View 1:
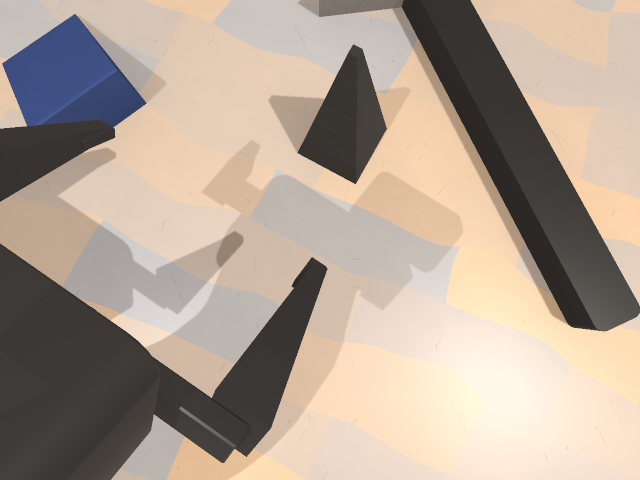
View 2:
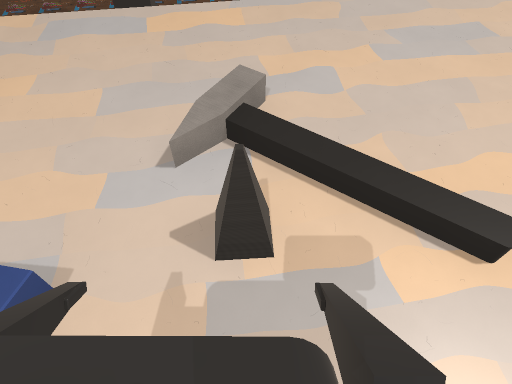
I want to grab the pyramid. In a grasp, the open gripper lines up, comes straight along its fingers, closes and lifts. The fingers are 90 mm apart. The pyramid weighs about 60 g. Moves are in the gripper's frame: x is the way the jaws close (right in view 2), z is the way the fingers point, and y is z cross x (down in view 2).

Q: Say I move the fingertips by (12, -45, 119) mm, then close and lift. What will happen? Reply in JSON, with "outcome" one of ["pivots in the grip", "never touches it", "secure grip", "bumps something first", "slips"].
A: {"outcome": "secure grip"}
